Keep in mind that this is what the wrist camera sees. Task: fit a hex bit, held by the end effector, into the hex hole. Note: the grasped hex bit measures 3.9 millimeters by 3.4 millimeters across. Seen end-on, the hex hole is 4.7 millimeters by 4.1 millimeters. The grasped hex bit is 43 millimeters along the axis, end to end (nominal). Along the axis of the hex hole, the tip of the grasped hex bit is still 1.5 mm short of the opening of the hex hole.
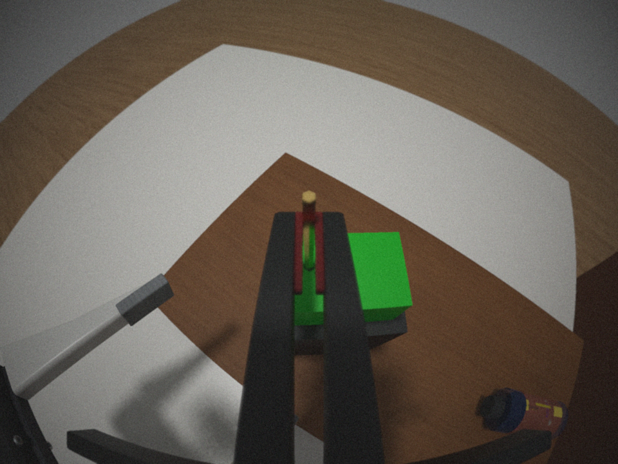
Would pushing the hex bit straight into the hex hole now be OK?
Not yet. Twist the hex bit 2° anticlockwise, as seen from its rear end. Then guide it straight in.
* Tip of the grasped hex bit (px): (308,264)
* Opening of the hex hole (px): (309,266)
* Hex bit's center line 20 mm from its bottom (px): (308,240)
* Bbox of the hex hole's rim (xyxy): [303, 260, 314, 271]
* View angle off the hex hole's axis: 23°
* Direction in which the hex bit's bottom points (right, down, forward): [0.00, 0.49, 0.87]
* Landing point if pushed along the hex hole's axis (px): (308,265)
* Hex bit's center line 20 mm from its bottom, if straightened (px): (310,240)
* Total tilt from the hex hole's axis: 1°
